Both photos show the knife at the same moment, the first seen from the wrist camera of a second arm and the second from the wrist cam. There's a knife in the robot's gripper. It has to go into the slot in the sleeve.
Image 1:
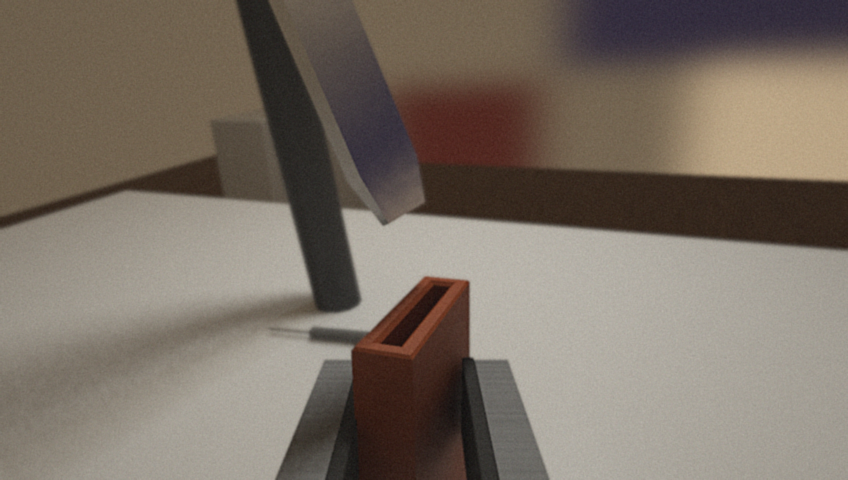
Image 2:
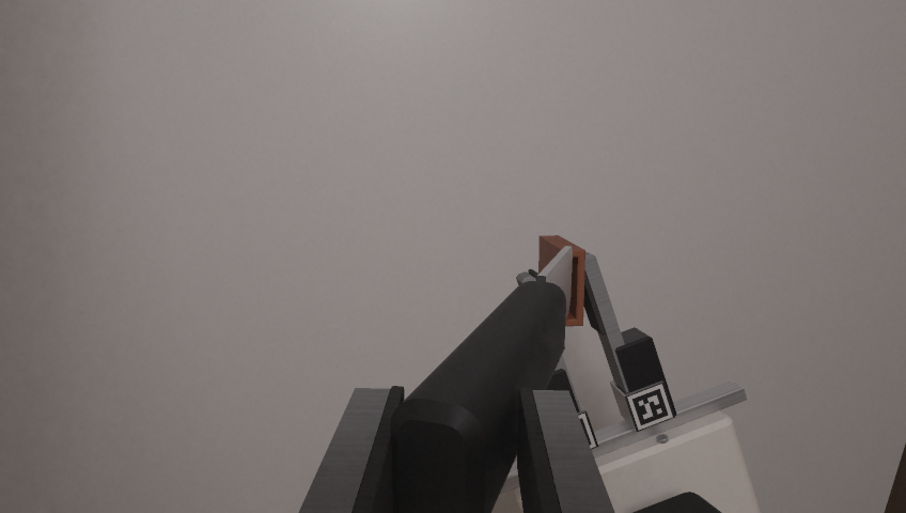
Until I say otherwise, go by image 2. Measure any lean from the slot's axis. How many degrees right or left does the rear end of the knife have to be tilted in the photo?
23° right.
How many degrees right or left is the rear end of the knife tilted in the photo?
23° left.
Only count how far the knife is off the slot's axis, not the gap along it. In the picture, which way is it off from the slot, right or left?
left
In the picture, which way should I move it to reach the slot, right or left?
right
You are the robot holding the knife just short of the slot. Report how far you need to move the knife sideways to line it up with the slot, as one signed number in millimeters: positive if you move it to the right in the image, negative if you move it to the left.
+5.0 mm
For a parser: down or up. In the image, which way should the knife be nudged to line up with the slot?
down
